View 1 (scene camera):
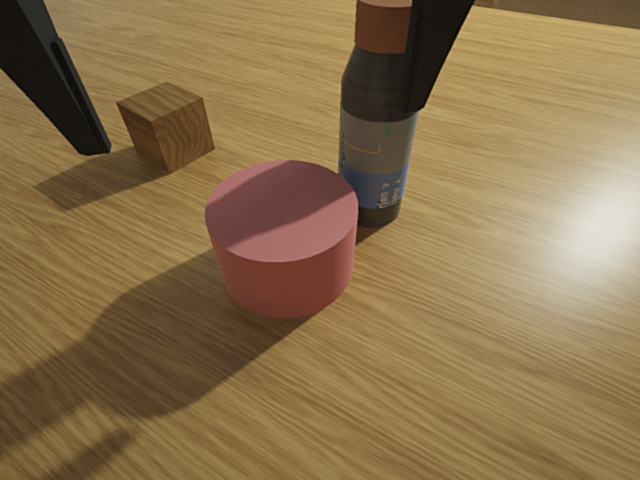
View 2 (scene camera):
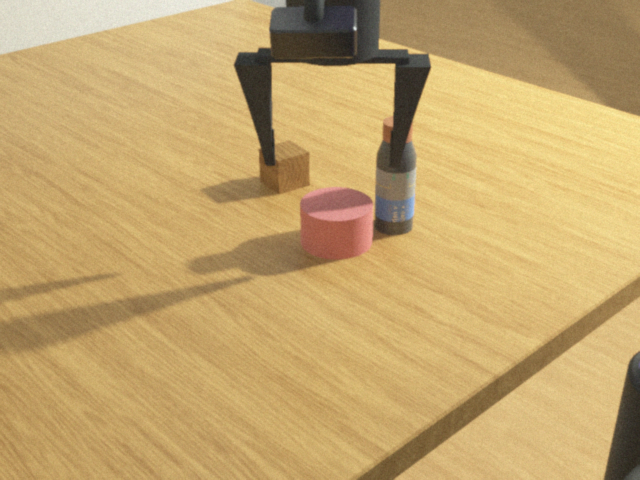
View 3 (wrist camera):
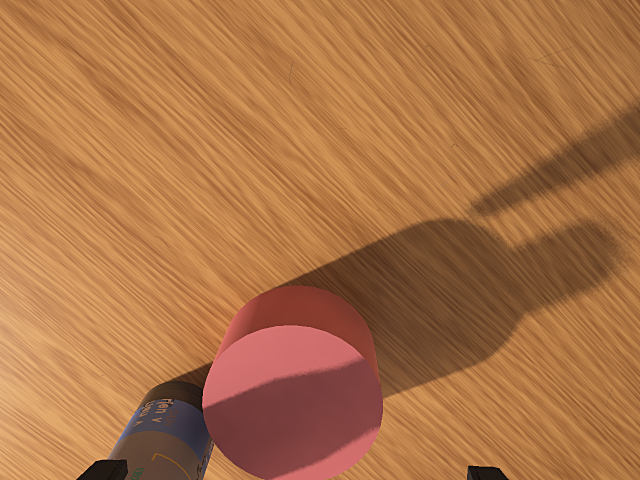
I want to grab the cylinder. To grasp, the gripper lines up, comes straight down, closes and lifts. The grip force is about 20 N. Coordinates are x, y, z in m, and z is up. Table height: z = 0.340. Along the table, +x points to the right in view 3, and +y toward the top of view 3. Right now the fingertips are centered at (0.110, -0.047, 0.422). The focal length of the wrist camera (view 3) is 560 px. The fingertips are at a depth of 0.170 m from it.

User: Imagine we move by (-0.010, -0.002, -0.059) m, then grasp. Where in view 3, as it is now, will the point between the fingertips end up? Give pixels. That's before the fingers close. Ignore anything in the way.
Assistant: (280, 375)

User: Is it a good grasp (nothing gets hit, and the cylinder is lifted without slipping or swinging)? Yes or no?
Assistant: Yes

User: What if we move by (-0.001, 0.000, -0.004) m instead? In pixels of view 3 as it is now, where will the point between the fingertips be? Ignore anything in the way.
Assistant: (293, 460)

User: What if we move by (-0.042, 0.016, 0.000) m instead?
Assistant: (155, 420)

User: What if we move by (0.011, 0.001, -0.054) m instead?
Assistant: (332, 376)

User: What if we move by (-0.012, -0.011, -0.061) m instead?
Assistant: (277, 392)

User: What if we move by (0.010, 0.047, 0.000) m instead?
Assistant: (331, 325)
